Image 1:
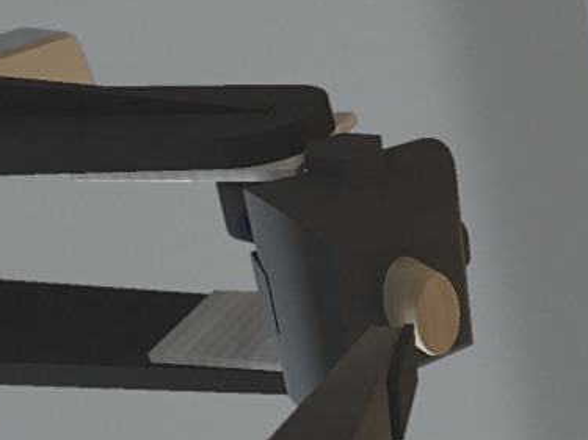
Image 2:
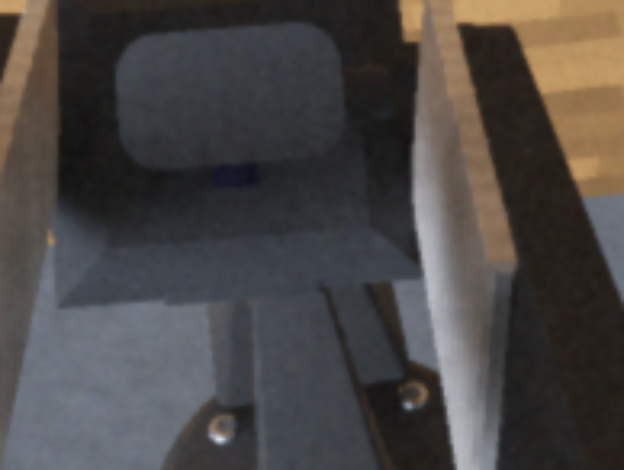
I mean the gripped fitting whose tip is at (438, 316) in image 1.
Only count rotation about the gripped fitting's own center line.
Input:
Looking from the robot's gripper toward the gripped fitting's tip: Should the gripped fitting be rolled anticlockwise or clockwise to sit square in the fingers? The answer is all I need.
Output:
Clockwise
